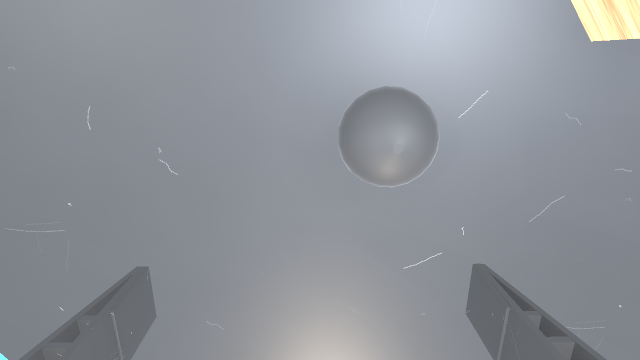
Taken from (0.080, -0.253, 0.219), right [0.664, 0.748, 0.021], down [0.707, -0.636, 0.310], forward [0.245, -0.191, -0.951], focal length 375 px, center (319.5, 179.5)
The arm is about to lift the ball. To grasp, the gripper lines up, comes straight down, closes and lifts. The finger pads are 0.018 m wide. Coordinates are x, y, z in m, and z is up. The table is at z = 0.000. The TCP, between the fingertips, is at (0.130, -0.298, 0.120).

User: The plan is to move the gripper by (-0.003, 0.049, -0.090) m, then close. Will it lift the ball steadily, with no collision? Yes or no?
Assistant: Yes

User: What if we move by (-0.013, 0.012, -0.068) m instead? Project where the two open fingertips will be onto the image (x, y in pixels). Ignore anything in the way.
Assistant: (207, 172) and (415, 171)

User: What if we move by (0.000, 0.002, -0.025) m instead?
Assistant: (184, 247) and (446, 245)
